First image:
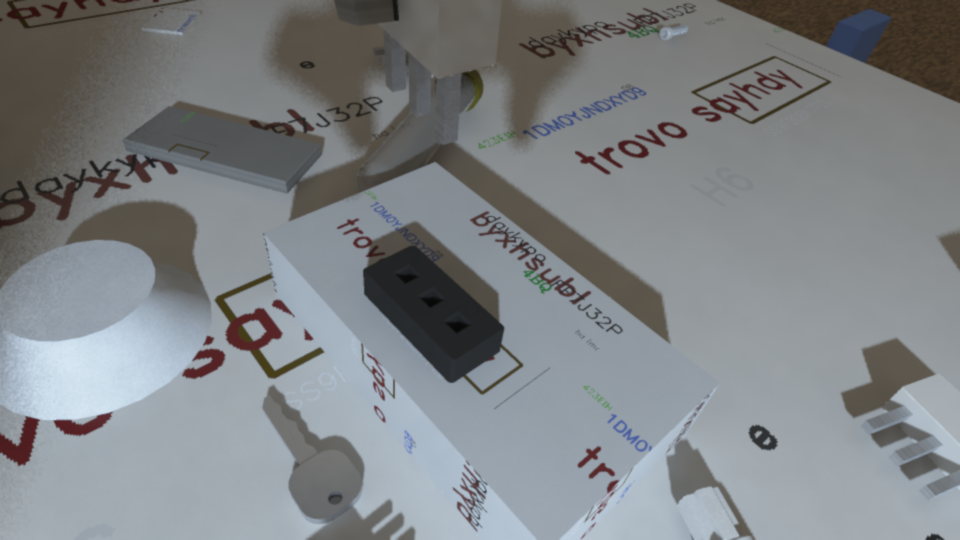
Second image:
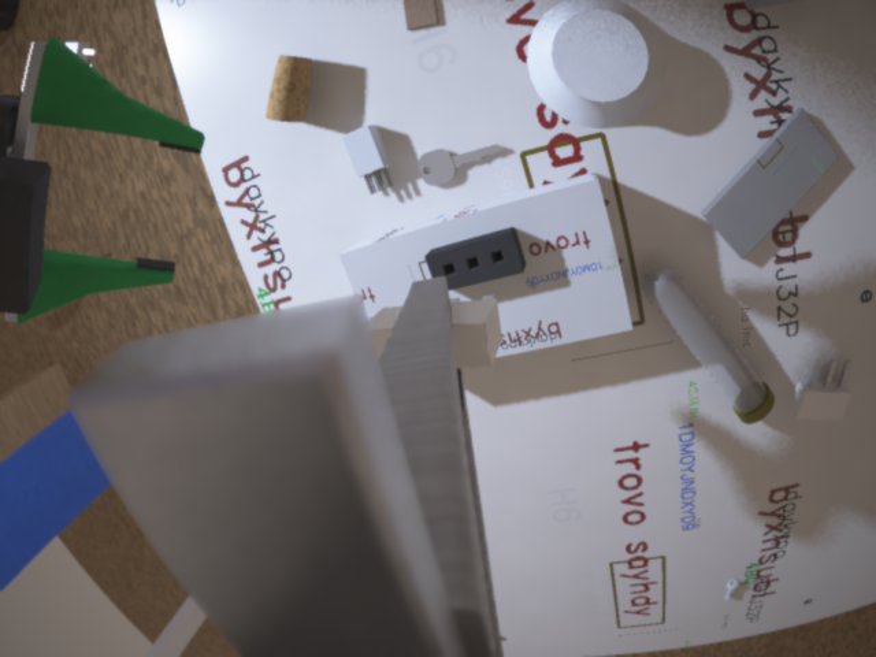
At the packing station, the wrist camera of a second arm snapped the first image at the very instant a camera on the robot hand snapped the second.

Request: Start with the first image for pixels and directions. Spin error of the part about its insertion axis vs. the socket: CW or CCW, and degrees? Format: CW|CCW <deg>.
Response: CW 9.0
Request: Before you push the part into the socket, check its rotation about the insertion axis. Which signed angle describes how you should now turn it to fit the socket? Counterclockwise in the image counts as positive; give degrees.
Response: +9.0°
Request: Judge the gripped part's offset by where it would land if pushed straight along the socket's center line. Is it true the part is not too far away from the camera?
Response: No
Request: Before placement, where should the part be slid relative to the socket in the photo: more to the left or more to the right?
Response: It should be slid more to the right.
